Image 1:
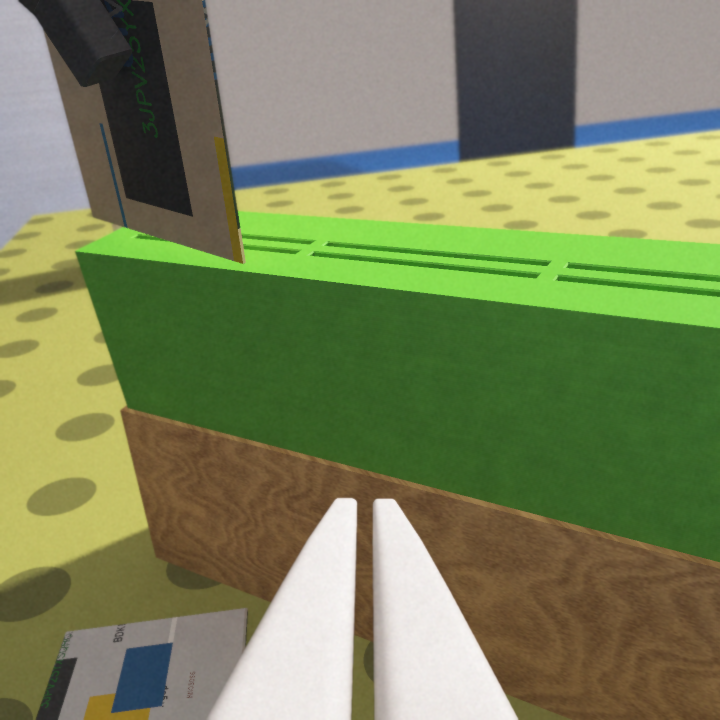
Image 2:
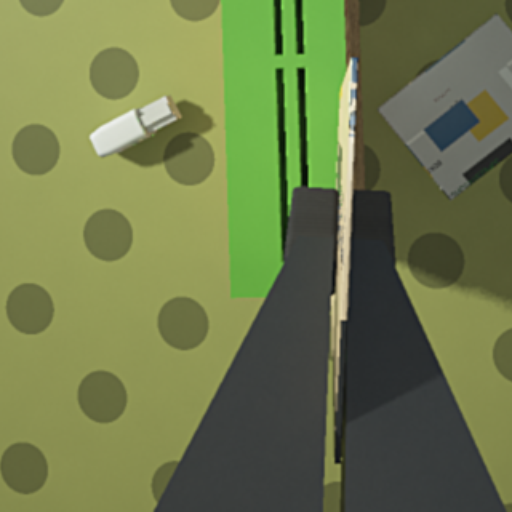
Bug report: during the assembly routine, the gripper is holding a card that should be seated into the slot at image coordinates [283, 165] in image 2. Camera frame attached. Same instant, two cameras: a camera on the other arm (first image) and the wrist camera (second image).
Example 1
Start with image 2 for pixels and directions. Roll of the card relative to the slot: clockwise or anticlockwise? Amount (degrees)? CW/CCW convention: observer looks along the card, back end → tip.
5° clockwise

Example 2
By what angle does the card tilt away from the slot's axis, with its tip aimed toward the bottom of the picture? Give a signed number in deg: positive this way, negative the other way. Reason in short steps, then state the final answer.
Tip at [337, 187]
50 mm back along its center line: [341, 213]
If it were straight, that would be at [334, 244]
The difference has a component of 30.3 px toward the top of the picture
At about 5.12 px/mm, that's 30.3 / 5.12 = 5.9 mm
Its back end leans asin(5.9 / 50) = 7° that way, so its tip points toward the bottom of the picture
Final answer: 7

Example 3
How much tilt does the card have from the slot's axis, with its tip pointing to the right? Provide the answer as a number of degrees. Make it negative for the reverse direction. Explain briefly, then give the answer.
Tip at [337, 187]
50 mm back along its center line: [341, 213]
If it were straight, that would be at [334, 244]
The difference has a component of 6.8 px to the right
At about 5.1 px/mm, that's 6.8 / 5.1 = 1.3 mm
Its back end leans asin(1.3 / 50) = 1° that way, so its tip points to the left
Final answer: -1

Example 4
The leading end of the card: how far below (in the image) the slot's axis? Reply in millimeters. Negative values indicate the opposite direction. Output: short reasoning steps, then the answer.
Tip at [337, 187], slot at [283, 165]
Gap along the axis ≈ 4.4 mm
Pushed straight in, it lands at [337, 184]
Its miss has a component of 18.5 px toward the bottom of the picture
Scale that way ≈ 3.5 px/mm
Offset = 18.5 / 3.5 = 5.3 mm
Final answer: 5.3

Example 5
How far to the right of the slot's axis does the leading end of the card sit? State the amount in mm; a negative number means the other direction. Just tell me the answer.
15.7

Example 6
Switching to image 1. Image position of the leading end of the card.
[164, 239]

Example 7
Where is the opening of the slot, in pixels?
[225, 234]

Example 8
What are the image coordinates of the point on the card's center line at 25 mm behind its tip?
[142, 140]

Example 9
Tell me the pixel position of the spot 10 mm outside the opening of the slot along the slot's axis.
[217, 197]

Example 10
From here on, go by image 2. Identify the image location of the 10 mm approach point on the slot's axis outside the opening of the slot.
[279, 172]

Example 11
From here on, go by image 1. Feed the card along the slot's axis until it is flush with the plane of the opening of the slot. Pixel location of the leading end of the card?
[168, 255]

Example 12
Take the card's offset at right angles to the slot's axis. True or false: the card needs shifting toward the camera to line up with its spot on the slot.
False

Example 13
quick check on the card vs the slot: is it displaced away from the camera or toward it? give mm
toward the camera, 6.4 mm
